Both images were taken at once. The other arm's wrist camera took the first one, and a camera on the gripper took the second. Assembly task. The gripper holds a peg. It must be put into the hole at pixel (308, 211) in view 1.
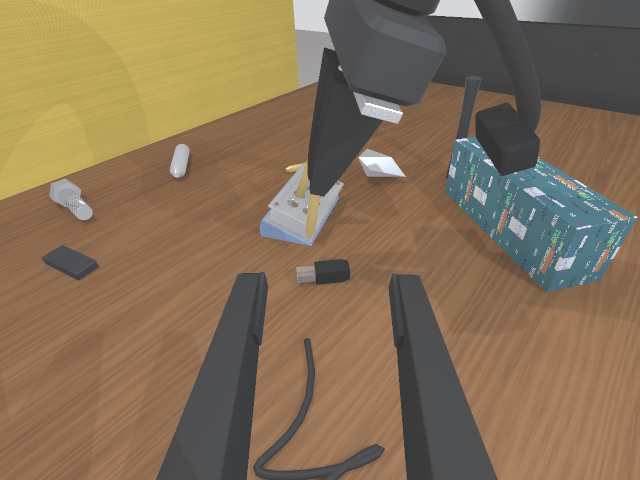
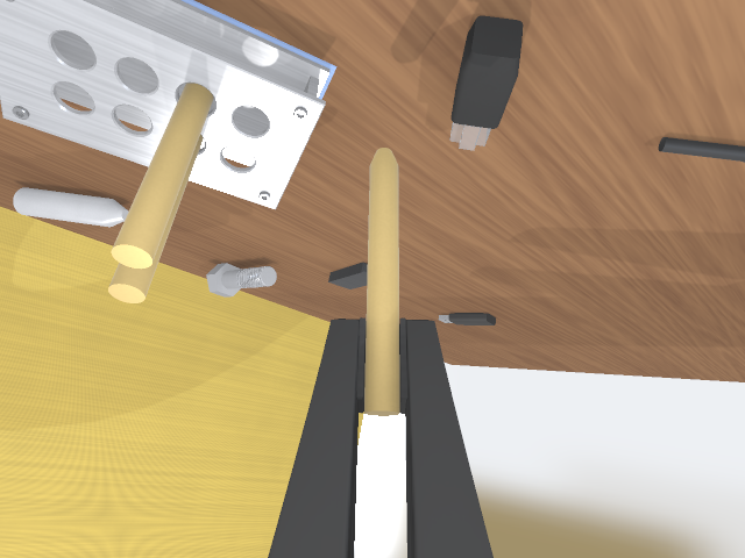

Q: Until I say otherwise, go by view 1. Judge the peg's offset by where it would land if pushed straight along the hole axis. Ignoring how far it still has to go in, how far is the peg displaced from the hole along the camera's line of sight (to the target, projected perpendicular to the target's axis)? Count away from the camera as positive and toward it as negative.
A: -39.1 mm

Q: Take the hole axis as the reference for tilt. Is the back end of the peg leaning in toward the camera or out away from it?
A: toward

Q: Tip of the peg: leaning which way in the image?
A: Right

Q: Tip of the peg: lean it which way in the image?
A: Left
